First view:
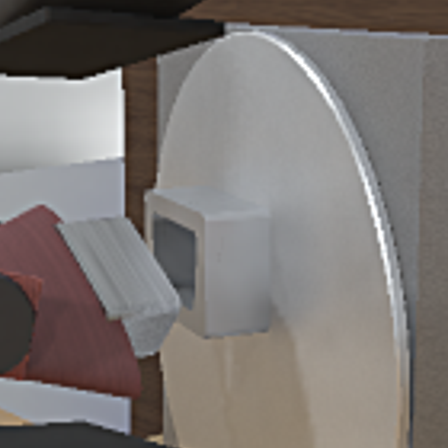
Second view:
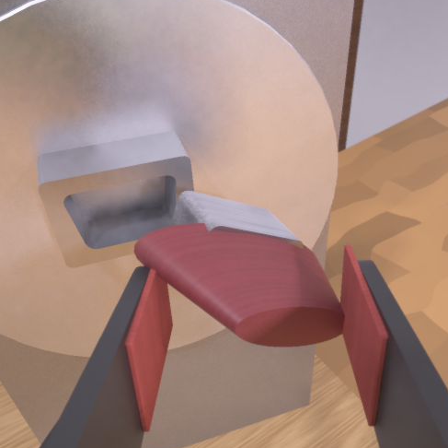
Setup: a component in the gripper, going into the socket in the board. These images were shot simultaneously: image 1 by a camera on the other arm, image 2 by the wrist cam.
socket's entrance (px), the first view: (173, 261)
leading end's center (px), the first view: (143, 287)
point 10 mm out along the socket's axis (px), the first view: (132, 265)
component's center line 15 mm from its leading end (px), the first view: (80, 296)
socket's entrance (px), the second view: (126, 214)
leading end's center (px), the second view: (213, 229)
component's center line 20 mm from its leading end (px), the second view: (252, 273)
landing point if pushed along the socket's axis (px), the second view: (199, 199)
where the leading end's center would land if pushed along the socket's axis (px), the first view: (207, 281)
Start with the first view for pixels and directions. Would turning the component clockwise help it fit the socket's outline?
No.
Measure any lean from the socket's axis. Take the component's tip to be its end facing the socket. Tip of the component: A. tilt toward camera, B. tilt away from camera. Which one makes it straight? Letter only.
A
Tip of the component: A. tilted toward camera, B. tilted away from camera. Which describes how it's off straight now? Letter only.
B
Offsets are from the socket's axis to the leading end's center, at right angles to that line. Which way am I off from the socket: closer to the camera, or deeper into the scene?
Closer to the camera.
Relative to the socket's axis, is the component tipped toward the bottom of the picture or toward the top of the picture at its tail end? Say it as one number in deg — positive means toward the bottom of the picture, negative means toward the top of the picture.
2
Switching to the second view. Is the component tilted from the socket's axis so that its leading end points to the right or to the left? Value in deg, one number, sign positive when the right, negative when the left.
-10
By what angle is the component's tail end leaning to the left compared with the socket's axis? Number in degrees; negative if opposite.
-10
